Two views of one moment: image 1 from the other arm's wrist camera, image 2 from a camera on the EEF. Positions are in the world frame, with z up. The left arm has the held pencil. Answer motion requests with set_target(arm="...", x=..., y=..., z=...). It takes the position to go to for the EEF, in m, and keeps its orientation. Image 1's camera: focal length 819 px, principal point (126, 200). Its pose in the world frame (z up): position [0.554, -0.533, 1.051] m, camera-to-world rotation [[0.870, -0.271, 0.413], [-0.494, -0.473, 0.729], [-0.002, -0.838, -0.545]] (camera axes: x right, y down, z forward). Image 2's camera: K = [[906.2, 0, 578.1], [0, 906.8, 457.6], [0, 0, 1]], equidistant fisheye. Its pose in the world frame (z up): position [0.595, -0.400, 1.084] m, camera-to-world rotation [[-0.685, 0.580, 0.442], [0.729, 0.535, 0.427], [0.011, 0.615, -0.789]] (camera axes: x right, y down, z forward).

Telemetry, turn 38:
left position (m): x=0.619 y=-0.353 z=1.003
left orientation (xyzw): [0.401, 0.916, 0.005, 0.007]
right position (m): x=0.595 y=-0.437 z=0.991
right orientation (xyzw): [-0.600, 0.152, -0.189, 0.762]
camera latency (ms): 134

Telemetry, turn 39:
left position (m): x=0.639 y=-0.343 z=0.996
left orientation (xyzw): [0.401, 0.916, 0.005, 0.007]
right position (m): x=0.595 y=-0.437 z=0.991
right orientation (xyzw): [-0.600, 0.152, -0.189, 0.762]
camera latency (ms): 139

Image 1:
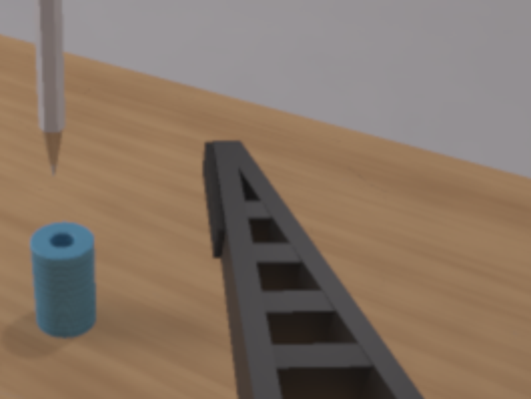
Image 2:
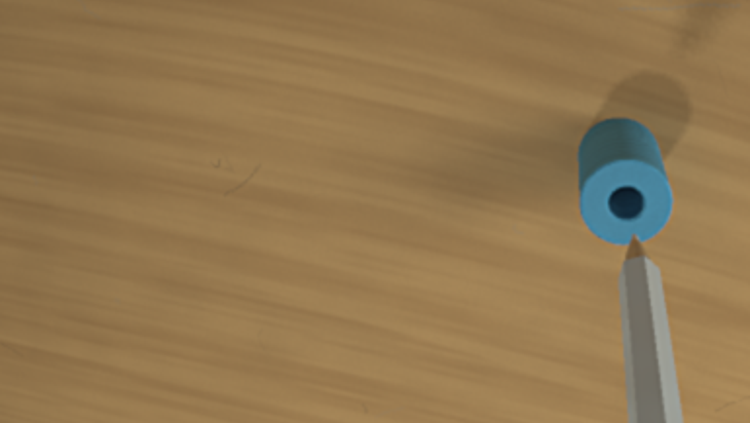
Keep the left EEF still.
set_target(arm="left", x=0.639, y=-0.343, z=0.996)

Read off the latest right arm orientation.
[-0.600, 0.152, -0.189, 0.762]

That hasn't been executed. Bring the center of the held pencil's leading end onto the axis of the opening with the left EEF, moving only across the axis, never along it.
set_target(arm="left", x=0.642, y=-0.340, z=0.996)
